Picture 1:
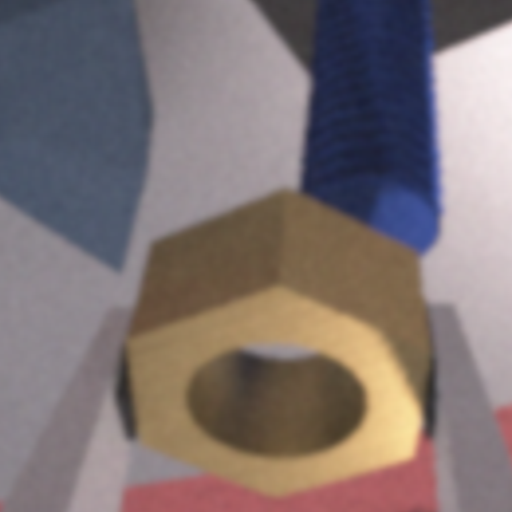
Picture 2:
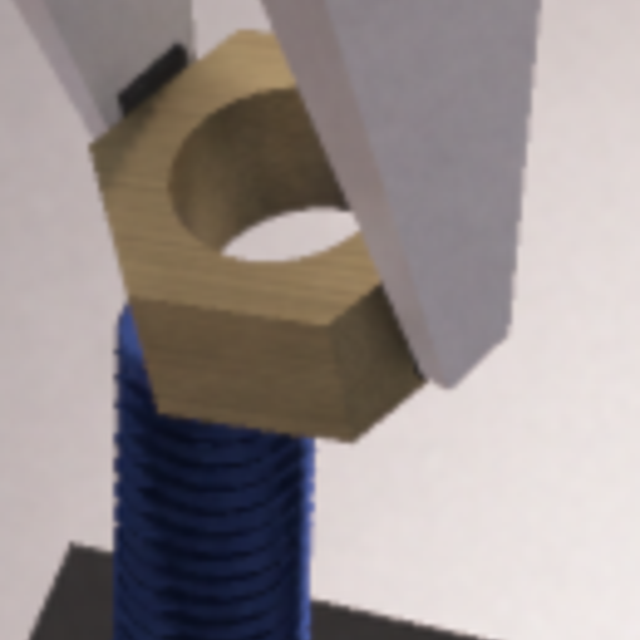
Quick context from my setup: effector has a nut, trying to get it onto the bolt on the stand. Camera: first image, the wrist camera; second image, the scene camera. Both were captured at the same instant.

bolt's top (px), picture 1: [369, 231]
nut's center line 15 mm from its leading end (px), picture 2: [289, 205]
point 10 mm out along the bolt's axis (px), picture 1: [367, 281]
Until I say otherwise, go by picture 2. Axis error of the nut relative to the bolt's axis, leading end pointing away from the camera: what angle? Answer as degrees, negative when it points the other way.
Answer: 6
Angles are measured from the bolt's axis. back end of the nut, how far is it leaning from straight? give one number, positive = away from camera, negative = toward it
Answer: -6°
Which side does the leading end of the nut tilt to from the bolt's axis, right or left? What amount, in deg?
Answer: 10 deg right
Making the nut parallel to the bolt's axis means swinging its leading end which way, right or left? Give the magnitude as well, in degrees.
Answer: 10 deg left
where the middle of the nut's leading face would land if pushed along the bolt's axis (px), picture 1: [290, 235]
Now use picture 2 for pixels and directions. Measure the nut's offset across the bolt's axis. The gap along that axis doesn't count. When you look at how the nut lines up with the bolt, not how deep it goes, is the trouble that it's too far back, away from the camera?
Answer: No
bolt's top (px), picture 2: [217, 329]
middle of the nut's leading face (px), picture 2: [309, 294]
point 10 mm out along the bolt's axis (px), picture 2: [219, 265]
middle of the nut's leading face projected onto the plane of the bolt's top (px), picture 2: [305, 379]
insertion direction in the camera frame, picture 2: [0.01, 0.70, 0.71]
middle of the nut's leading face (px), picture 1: [283, 302]
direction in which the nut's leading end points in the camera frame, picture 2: [0.19, 0.62, 0.76]
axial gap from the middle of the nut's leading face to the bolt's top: 13.3 mm
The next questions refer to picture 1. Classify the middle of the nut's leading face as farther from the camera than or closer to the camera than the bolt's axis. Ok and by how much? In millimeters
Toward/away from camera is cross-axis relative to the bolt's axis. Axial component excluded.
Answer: 2.3 mm farther
